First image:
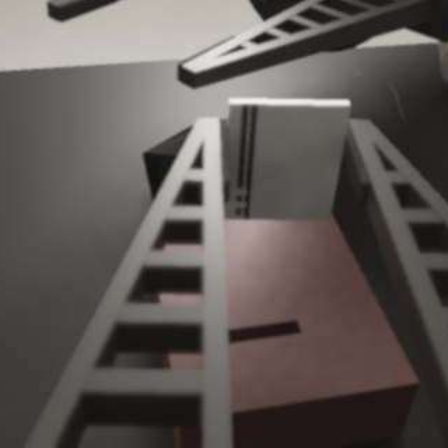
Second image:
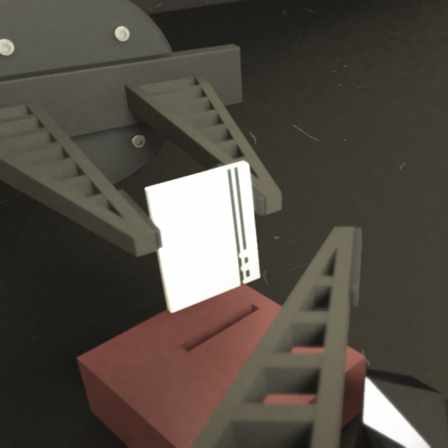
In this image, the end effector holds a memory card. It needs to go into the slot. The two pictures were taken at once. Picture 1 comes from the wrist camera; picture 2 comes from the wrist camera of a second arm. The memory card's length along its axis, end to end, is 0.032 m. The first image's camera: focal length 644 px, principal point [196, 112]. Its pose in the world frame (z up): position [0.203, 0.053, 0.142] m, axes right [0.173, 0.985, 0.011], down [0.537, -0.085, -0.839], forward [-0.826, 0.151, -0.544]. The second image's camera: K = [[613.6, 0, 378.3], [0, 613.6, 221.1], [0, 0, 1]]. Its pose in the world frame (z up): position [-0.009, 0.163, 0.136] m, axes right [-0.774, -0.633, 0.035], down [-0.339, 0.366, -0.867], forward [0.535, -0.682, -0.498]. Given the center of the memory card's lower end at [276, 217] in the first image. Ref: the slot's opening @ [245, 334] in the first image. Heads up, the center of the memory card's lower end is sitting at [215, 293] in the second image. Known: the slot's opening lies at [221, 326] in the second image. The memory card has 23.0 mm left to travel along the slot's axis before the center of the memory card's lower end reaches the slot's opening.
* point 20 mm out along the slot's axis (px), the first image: [250, 272]
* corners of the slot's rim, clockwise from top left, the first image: [188, 335], [297, 319], [302, 333], [191, 349]
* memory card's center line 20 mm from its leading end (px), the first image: [284, 148]
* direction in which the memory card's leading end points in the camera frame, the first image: [-0.01, 0.81, 0.58]
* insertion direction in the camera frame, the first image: [-0.01, 0.84, 0.54]
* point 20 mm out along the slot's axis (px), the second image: [214, 269]
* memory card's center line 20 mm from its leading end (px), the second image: [205, 222]
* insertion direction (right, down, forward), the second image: [-0.04, 0.87, 0.50]
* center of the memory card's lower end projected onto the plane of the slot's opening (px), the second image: [224, 362]
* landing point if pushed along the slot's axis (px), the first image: [268, 287]

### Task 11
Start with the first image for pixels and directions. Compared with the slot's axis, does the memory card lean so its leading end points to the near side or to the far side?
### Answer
far side

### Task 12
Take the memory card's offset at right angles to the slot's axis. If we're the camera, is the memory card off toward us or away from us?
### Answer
away from us

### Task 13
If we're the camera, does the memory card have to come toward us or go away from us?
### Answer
toward us

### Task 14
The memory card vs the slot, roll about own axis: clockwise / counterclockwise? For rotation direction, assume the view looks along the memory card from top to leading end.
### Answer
clockwise

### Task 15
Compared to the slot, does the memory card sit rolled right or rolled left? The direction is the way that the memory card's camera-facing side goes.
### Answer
left

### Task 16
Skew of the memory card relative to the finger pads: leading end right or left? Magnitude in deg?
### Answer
0°
